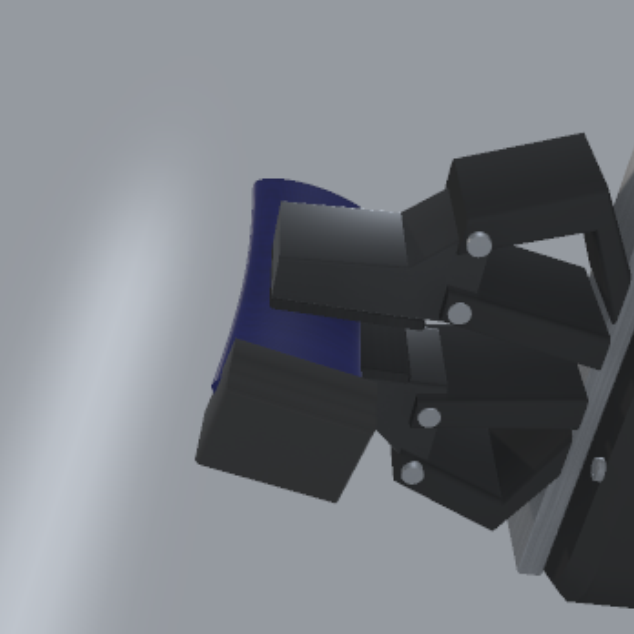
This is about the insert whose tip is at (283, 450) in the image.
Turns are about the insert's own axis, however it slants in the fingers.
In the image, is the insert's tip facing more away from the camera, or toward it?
toward
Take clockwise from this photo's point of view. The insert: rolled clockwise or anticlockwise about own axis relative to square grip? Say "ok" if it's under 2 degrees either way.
clockwise
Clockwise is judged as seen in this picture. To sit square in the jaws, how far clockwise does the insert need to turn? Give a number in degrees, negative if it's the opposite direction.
-10
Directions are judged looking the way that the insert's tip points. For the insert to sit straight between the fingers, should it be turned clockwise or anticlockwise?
clockwise
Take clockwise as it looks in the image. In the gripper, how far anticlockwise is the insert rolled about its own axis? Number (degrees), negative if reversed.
-10
